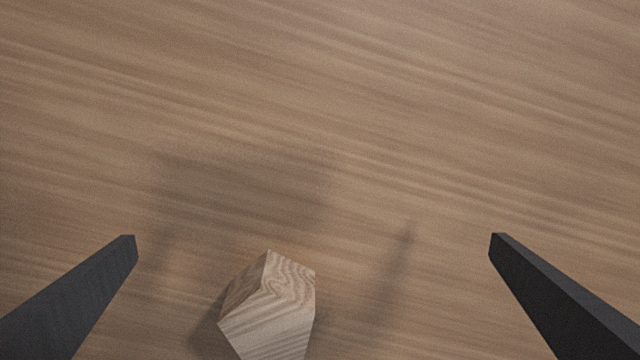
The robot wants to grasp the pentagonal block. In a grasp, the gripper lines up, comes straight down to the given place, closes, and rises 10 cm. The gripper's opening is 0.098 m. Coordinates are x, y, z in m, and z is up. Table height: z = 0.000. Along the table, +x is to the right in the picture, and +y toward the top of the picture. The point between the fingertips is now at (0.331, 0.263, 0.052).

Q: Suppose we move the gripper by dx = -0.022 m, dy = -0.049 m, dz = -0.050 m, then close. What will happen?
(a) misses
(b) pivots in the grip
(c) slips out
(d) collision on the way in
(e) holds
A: e

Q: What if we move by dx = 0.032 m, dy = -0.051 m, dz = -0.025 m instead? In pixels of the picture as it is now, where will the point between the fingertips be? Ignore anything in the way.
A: (397, 327)

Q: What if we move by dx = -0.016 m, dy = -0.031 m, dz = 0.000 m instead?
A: (262, 334)

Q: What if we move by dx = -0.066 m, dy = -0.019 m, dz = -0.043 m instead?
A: (149, 232)
